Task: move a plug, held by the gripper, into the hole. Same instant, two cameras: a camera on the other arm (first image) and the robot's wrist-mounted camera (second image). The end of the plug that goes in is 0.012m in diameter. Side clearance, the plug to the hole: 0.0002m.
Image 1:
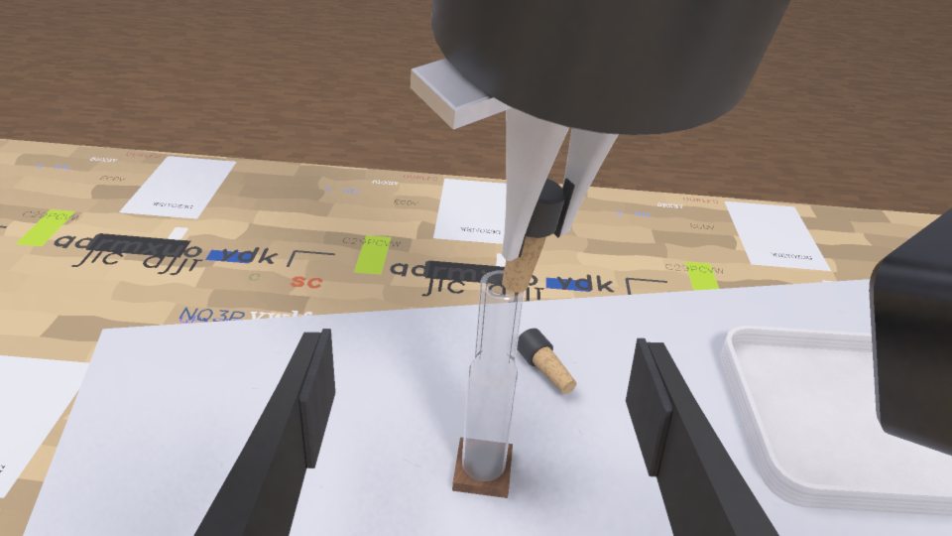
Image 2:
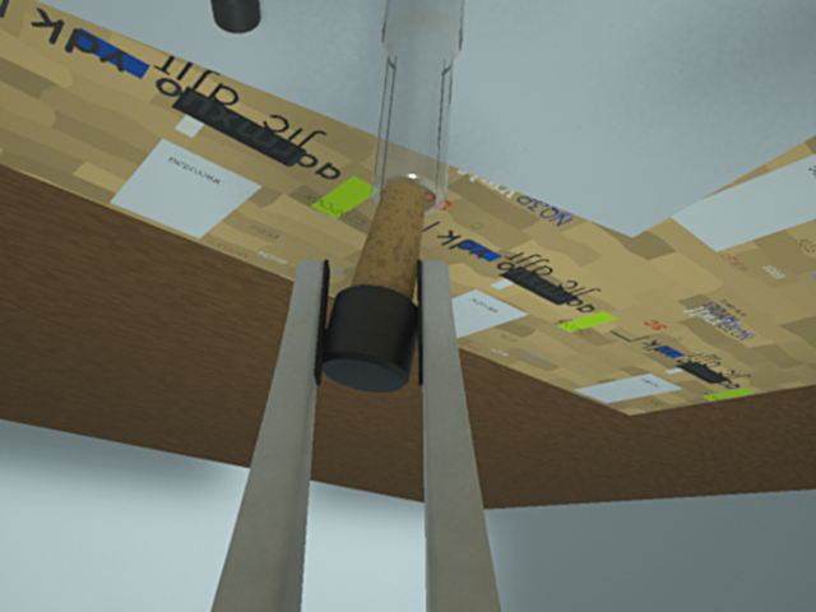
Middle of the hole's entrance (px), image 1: [502, 283]
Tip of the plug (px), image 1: [514, 284]
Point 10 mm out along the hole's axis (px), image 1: [505, 262]
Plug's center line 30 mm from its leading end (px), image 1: [533, 214]
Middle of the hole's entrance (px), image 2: [408, 198]
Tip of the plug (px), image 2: [404, 196]
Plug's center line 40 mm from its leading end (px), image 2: [362, 373]
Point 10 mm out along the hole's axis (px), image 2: [404, 238]
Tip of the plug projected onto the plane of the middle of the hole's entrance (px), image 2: [405, 182]
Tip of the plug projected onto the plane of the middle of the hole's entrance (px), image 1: [513, 291]
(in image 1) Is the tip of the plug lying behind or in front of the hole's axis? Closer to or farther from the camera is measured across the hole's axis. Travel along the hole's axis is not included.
In front
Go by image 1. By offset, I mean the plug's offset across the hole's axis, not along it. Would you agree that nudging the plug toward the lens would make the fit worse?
Yes
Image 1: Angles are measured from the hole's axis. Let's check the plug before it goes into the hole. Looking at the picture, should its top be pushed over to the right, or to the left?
Left
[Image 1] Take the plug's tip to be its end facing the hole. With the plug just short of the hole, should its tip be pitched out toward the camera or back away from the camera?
Back away from the camera
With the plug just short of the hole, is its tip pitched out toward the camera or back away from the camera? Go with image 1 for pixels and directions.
Out toward the camera
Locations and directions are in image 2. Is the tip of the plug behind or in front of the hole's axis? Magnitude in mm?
In front, 6 mm
